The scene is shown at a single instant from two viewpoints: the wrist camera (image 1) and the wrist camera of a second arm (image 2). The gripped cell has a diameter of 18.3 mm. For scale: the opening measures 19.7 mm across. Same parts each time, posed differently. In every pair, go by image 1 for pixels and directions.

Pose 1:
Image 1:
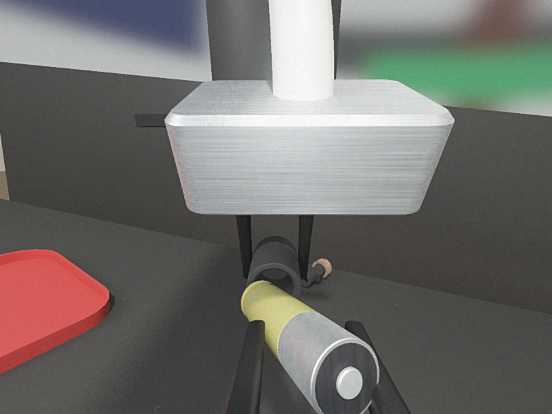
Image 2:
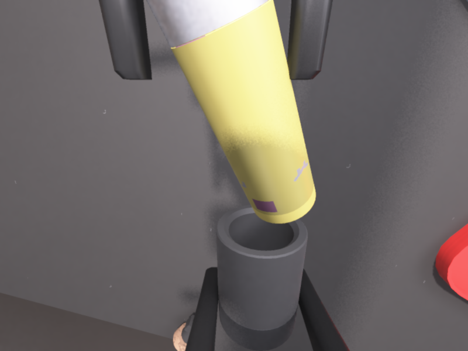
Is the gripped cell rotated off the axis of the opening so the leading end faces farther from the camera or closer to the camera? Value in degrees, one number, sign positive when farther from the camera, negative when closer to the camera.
20.6
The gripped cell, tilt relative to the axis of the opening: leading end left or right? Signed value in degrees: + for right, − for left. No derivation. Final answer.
-20.0
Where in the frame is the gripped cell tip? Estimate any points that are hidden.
(260,300)
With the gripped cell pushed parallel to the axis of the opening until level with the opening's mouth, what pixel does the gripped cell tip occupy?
(261,289)

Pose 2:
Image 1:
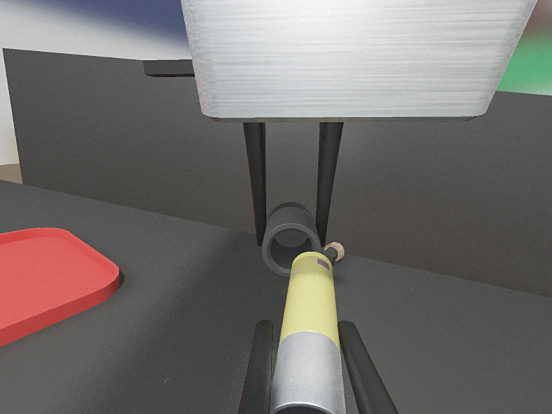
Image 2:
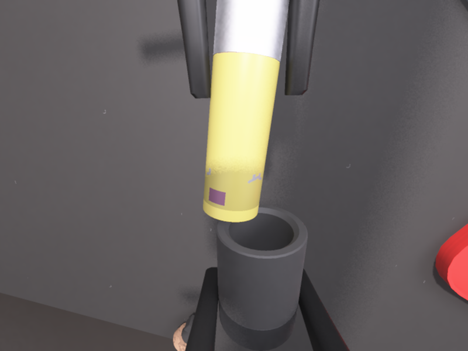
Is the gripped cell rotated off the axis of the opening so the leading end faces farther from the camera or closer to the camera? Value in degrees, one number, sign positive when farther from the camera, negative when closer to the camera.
-3.2
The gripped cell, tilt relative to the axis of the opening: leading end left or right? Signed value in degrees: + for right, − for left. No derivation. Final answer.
6.3
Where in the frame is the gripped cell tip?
(311,268)
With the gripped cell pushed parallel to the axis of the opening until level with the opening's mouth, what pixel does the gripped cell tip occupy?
(311,267)

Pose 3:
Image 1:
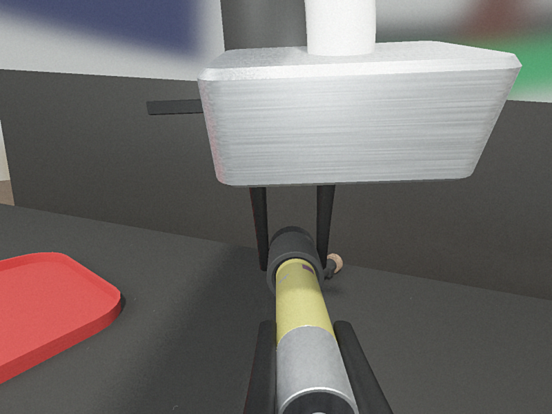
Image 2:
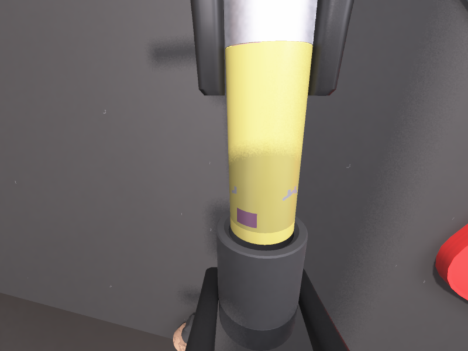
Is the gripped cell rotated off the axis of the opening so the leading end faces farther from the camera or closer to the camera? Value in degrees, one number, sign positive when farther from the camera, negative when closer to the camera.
1.5
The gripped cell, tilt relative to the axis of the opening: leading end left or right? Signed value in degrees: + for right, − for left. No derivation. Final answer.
-1.2
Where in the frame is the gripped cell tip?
(295,276)
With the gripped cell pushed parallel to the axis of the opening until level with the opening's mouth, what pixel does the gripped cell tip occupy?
(295,274)
